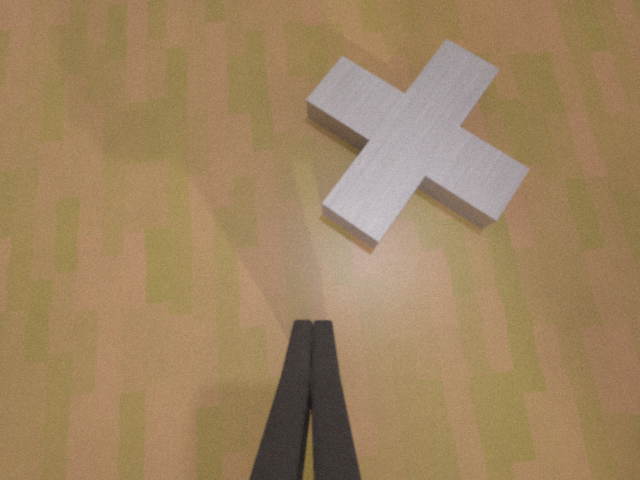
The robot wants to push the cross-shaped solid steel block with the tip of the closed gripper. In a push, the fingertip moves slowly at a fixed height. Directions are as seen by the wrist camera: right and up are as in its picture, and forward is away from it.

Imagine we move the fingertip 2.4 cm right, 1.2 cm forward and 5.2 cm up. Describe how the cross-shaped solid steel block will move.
It slides along with almost no turn.

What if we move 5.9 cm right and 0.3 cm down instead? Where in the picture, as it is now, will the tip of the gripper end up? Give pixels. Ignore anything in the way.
(470, 349)
